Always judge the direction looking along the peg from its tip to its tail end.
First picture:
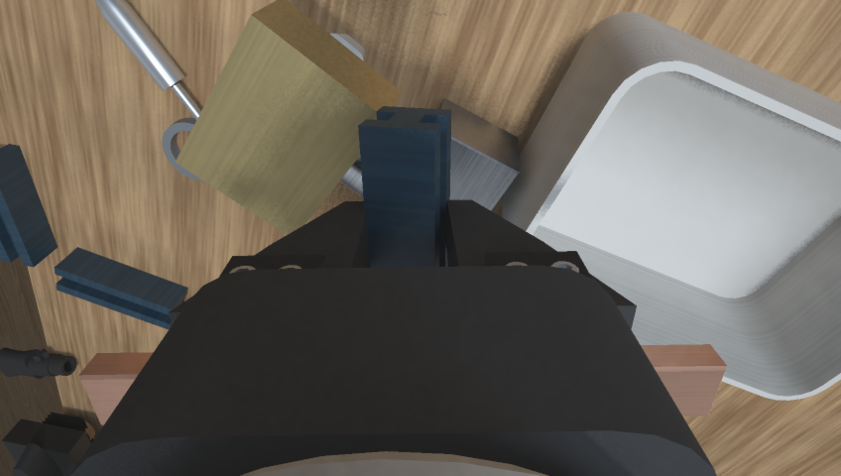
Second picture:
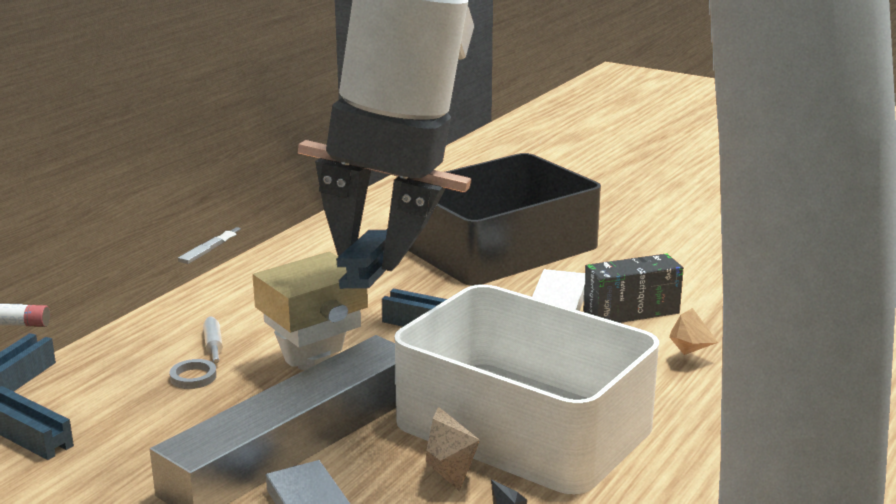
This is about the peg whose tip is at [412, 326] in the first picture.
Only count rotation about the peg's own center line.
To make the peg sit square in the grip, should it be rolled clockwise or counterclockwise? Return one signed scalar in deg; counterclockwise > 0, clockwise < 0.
-15
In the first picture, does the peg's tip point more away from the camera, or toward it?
Away
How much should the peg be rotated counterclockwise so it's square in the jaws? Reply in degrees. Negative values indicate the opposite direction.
-15
